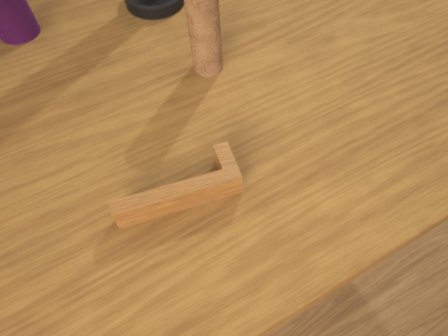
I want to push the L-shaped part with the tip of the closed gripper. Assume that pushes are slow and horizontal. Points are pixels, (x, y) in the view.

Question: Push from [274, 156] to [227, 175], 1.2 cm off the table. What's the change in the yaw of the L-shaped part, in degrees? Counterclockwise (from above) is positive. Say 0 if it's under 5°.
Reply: 0
